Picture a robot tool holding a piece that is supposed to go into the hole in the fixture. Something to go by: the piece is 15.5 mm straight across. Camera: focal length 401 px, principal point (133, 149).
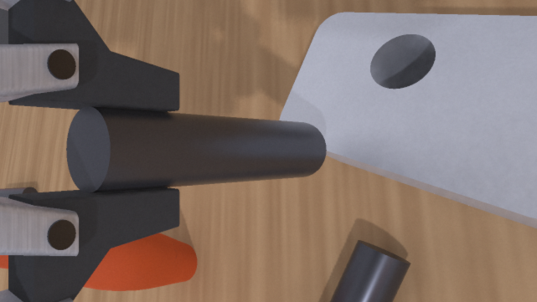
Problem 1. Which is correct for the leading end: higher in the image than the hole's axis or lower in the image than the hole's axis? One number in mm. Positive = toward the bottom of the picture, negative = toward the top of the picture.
22.6

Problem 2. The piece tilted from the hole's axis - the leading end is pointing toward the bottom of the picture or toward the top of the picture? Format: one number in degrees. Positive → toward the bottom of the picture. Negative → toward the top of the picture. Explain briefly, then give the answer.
Leading end at (299, 149)
50 mm back along its center line: (164, 149)
If it were straight, that would be at (170, 93)
The difference has a component of 48.3 px toward the bottom of the picture
At about 4.38 px/mm, that's 48.3 / 4.38 = 11.0 mm
Its upper end leans asin(11.0 / 50) = 13° that way, so its leading end points toward the top of the picture
Answer: -13

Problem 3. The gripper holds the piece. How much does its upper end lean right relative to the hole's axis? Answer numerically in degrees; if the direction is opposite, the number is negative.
-4

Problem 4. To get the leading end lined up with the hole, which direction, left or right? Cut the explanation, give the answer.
right

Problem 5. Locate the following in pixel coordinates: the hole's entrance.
(401, 61)

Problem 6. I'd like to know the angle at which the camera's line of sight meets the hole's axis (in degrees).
30°

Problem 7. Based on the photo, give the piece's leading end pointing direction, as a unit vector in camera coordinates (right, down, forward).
[0.80, 0.00, 0.60]

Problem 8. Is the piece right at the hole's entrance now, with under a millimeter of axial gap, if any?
no

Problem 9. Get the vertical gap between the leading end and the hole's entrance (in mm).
15.6 mm

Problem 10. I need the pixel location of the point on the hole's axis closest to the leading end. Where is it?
(377, 39)

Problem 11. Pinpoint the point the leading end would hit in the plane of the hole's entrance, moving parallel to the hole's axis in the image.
(326, 161)

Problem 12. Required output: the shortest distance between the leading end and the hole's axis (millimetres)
33.8 mm
